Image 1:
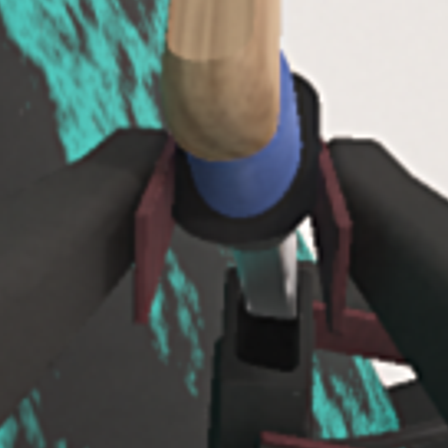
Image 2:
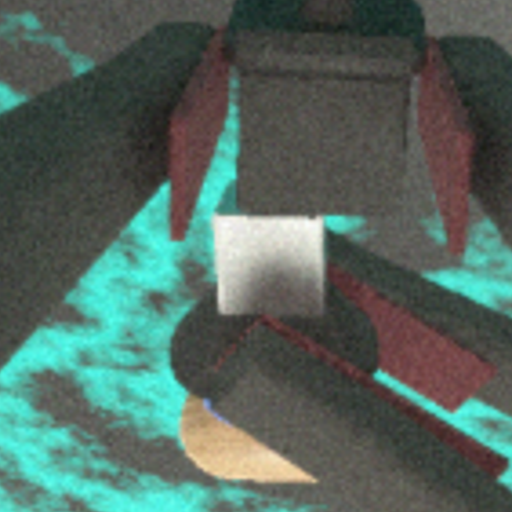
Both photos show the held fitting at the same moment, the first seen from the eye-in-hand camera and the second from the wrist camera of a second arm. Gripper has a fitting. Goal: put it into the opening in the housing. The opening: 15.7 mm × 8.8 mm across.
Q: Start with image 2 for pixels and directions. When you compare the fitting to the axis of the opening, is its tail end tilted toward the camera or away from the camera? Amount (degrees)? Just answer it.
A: away, 10°
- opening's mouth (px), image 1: [268, 323]
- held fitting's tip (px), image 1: [272, 280]
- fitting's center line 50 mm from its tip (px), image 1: [217, 12]
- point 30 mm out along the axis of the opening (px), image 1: [280, 180]
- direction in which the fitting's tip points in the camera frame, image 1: [0.13, 0.65, 0.75]
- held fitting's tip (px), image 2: [270, 198]
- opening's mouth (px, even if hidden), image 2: [320, 187]
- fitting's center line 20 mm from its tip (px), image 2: [273, 307]
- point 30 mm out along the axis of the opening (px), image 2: [312, 374]
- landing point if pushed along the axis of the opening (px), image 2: [270, 187]
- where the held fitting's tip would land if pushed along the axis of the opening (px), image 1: [272, 287]
